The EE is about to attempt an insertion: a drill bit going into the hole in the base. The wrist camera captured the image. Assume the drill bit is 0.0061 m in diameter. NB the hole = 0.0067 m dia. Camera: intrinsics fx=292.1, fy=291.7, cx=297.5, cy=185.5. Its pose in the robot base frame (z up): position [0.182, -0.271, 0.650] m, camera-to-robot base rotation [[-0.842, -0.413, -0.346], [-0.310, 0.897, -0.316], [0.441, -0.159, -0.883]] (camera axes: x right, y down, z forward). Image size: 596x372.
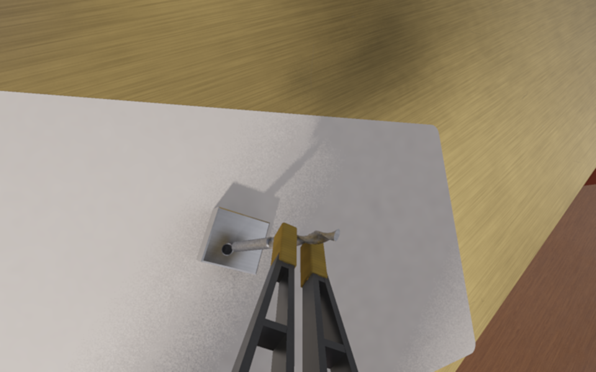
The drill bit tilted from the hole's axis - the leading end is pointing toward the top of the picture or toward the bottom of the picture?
Down
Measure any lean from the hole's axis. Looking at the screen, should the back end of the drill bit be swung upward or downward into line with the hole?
downward
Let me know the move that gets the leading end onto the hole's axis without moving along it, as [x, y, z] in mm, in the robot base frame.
[3.0, 2.9, 0.0]
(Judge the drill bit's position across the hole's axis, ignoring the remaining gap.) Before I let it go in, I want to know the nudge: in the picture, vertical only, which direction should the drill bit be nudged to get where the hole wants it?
Down
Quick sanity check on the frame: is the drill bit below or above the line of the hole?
Above
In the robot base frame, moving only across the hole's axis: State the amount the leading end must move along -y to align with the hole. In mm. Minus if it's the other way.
-2.9
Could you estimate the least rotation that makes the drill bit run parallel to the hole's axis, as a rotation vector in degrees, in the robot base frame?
[-10, 13, 0]
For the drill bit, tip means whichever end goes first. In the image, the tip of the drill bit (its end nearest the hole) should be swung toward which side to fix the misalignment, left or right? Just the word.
right
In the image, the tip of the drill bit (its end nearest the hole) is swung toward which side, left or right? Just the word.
left
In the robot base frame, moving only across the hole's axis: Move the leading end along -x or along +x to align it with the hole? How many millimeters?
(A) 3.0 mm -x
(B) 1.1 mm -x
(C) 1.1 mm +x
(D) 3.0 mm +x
D
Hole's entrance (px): [227, 249]
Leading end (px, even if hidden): [235, 246]
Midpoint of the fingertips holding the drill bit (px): [298, 238]
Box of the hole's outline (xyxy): [222, 244, 232, 254]
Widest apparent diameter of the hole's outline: 11 px
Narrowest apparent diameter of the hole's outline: 10 px
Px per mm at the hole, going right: 1.6
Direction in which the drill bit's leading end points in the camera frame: [-0.66, 0.21, 0.72]
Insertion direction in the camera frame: [-0.44, 0.16, 0.88]
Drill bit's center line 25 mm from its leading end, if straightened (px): [247, 248]
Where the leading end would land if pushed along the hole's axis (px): [233, 246]
